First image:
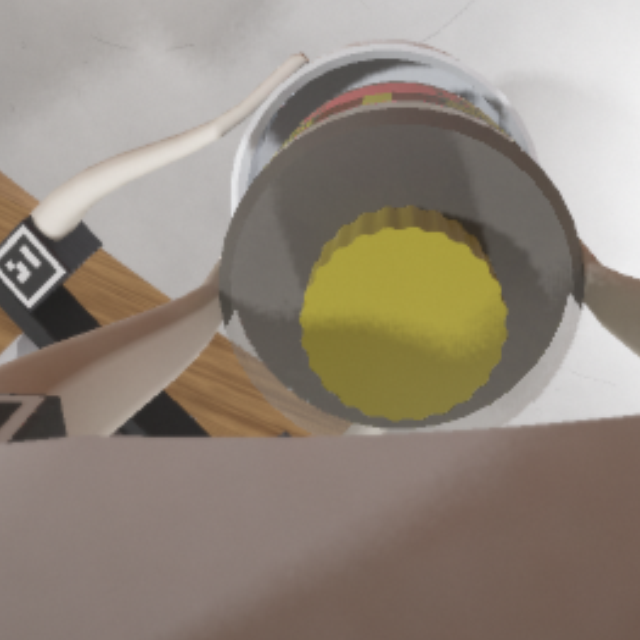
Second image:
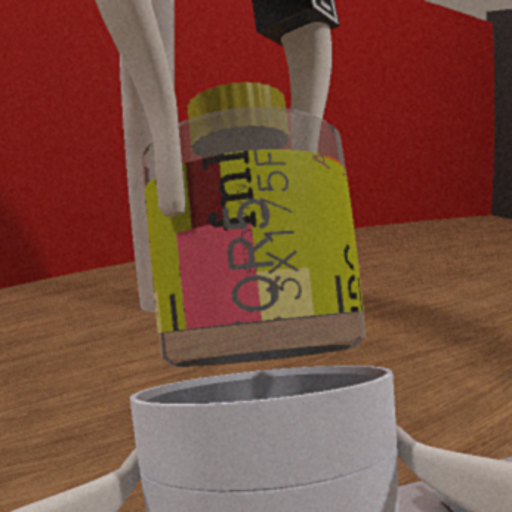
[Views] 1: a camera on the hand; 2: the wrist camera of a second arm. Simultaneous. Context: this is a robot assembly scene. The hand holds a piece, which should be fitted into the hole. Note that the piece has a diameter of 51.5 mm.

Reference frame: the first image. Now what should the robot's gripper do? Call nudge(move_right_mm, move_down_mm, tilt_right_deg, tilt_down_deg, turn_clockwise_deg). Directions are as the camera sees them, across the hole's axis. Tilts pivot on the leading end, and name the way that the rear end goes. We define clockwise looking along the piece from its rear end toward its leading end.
nudge(-2.3, 0.0, 0, 0, 0)
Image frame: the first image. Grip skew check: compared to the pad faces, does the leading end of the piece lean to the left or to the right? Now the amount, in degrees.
0°
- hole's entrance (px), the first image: (386, 202)
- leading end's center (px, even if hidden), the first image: (398, 209)
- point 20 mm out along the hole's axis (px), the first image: (386, 226)
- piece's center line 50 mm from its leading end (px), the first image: (401, 285)
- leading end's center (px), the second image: (264, 354)
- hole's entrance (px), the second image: (260, 382)
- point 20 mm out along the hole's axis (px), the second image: (252, 302)
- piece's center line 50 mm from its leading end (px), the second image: (242, 162)
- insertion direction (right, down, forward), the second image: [0.10, 0.99, 0.08]
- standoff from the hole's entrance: 6.6 mm
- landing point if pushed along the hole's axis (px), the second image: (266, 380)
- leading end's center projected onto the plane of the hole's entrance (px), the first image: (397, 202)
